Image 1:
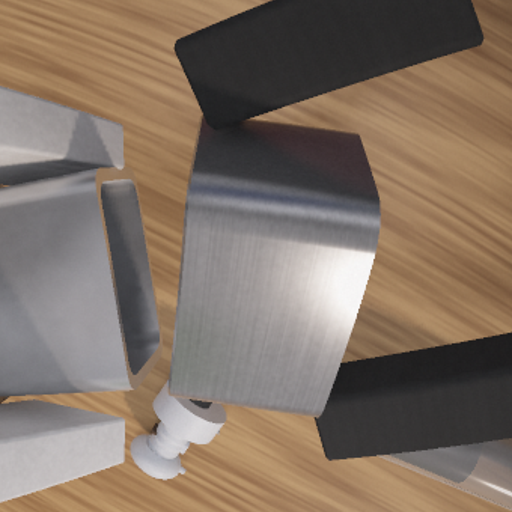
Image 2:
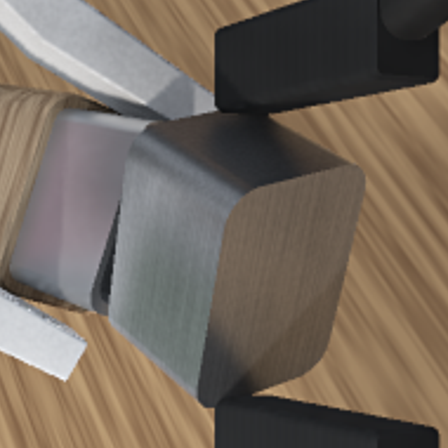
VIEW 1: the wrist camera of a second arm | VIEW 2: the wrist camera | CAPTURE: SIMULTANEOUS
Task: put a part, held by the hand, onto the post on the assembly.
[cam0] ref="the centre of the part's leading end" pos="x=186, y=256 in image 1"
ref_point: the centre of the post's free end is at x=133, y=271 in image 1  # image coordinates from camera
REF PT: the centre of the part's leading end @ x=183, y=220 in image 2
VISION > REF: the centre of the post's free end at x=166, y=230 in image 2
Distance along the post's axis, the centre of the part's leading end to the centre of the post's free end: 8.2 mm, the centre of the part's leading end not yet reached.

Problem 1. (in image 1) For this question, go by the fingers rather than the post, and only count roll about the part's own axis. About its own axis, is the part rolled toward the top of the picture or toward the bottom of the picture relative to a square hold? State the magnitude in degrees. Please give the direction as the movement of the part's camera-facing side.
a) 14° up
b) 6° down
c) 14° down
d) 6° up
c
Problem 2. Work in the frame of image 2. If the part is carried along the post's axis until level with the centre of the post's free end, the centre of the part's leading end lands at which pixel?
x=144, y=210
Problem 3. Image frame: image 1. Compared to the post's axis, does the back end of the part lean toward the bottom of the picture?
Yes
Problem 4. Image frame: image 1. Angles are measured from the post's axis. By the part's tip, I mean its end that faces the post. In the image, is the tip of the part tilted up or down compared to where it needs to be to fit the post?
up
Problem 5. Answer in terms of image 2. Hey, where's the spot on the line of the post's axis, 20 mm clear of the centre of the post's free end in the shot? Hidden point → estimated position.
x=268, y=258
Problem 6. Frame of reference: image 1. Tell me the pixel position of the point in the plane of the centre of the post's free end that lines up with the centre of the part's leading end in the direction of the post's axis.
x=121, y=265
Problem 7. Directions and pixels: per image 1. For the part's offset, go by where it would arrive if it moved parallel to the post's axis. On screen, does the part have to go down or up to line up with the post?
Down
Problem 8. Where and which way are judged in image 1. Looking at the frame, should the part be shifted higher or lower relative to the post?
Lower
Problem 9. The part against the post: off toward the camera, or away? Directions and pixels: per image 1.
toward the camera
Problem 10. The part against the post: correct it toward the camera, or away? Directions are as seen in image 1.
away
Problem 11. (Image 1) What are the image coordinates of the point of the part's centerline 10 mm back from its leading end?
x=269, y=267
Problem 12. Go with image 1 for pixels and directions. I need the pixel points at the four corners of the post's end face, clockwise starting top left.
x=92, y=168, x=134, y=166, x=164, y=352, x=130, y=396
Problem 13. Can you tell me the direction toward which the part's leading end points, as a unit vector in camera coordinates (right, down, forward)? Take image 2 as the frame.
[-0.53, -0.46, 0.71]
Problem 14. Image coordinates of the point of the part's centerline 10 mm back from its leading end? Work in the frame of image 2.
x=233, y=255
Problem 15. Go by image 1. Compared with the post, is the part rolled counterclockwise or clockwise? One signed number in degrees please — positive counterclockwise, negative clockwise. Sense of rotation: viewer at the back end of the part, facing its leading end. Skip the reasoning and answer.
27
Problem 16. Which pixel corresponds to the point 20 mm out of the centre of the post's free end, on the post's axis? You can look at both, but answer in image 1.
x=287, y=252
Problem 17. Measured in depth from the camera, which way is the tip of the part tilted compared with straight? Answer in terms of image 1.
Toward the camera
